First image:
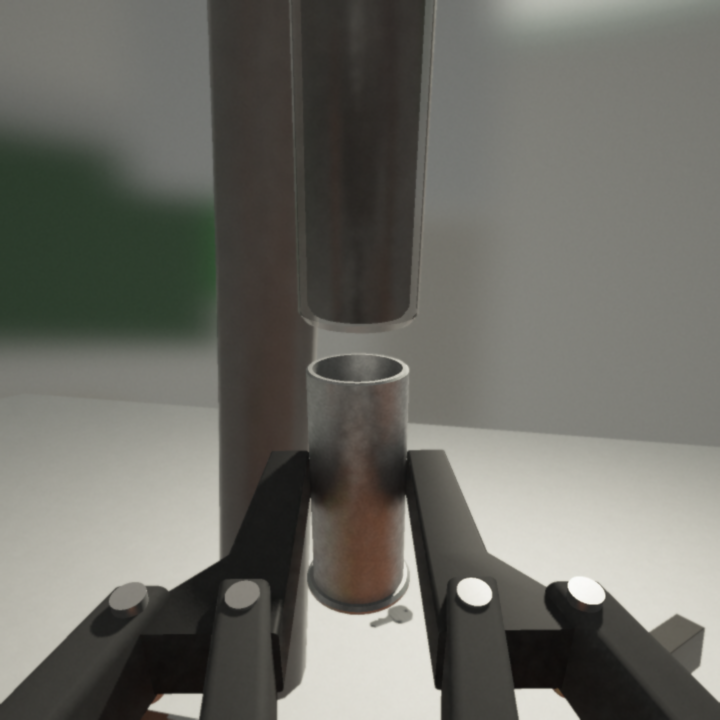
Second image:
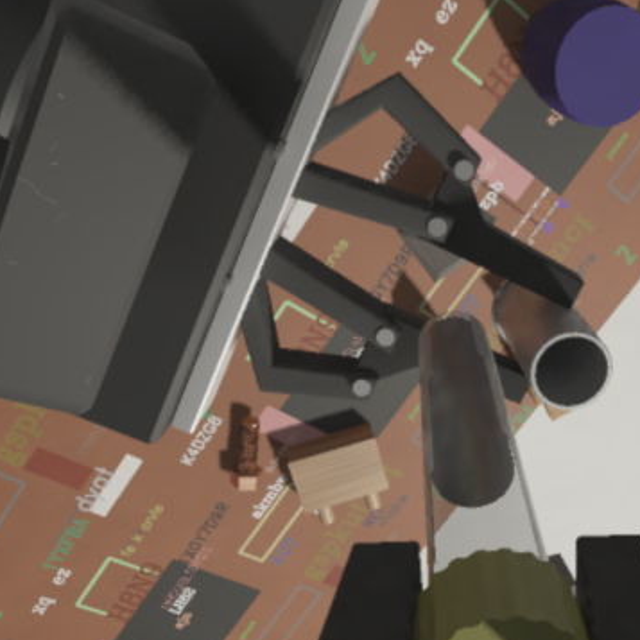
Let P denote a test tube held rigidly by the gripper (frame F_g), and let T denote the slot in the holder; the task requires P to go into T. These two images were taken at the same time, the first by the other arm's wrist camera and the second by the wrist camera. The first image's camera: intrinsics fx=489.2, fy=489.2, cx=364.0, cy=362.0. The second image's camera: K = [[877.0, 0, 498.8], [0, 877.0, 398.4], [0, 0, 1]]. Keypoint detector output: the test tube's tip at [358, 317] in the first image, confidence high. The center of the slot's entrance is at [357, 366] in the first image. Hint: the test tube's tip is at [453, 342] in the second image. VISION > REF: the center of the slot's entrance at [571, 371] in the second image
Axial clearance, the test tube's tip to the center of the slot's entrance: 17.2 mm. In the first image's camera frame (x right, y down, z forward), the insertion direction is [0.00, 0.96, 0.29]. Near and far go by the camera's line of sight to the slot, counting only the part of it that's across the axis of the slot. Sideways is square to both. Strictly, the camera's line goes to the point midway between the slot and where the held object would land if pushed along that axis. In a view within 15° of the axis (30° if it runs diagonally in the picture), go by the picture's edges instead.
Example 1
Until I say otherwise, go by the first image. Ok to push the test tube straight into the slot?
Not yet. Swing the test tube's tail end 4° farther from the camera, pivoting on its tip. Shift the test tube 34.2 mm farther from the camera. Then push it straight in.
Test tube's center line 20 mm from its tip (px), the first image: [360, 143]
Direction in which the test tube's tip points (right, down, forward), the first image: [-0.02, 0.94, 0.35]
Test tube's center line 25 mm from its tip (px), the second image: [459, 385]
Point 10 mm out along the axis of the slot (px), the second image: [581, 387]
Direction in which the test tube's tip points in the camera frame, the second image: [-0.10, -0.38, 0.92]
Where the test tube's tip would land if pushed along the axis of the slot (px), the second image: [444, 318]
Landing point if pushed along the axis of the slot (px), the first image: [358, 441]
